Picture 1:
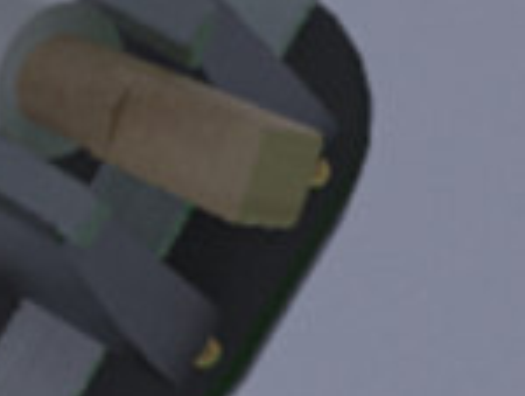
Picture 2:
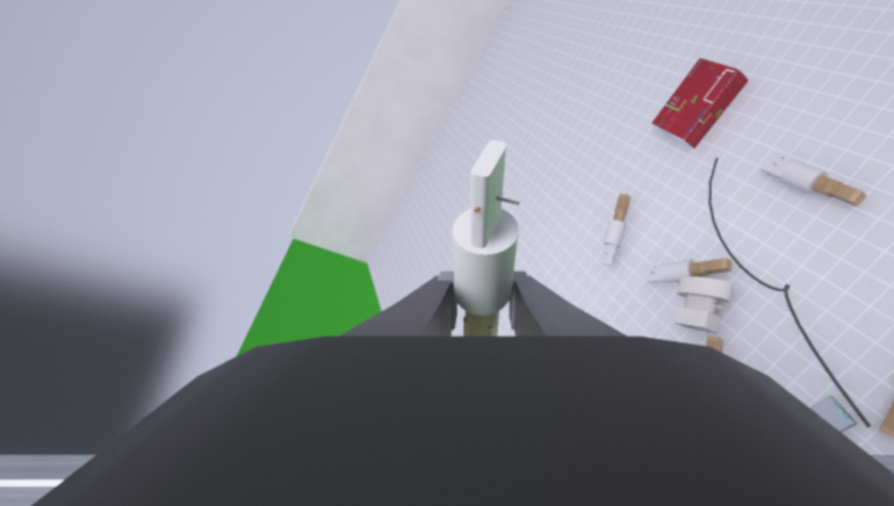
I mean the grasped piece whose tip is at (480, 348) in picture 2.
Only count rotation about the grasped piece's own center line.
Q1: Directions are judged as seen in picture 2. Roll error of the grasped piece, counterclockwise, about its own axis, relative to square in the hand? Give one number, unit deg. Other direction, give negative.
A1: -19

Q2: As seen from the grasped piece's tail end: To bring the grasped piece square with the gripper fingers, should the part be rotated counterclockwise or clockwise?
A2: Counterclockwise
